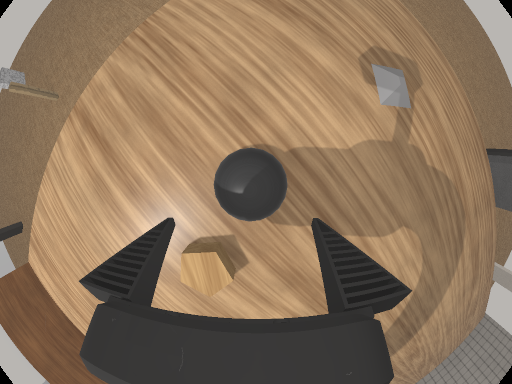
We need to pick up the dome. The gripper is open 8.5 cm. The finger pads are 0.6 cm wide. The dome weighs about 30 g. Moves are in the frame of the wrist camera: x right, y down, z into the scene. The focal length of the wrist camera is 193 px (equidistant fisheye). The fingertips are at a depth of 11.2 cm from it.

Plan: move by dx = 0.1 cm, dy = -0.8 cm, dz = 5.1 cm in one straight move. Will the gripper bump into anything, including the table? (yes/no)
yes

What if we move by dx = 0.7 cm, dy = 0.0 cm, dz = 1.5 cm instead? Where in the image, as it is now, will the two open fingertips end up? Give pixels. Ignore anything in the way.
(192, 218) and (315, 218)

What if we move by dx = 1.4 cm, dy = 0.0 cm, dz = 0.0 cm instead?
(194, 222) and (333, 221)

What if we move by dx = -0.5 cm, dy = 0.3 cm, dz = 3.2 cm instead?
(185, 218) and (294, 219)

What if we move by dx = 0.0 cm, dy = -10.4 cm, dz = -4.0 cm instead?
(162, 36) and (320, 28)

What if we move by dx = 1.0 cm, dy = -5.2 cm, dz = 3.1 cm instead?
(202, 149) and (311, 148)

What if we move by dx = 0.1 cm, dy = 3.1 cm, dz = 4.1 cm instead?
(196, 249) and (297, 250)

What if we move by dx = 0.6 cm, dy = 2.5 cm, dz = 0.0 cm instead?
(185, 258) and (318, 259)

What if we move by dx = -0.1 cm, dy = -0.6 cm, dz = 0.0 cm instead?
(172, 212) and (310, 212)
